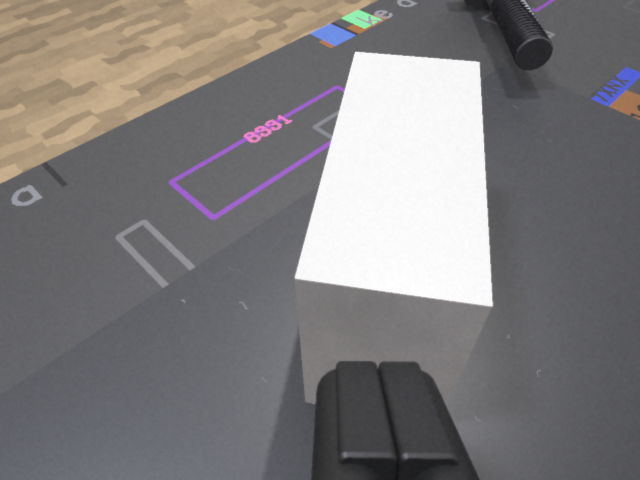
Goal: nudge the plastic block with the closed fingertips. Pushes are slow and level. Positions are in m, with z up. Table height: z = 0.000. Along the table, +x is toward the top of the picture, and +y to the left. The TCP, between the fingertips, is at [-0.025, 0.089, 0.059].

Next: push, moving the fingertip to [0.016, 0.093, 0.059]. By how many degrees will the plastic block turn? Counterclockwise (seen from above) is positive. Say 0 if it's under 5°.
-6

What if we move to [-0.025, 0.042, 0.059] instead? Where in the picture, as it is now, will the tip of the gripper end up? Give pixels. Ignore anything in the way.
[599, 409]

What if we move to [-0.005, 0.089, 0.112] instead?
[392, 145]
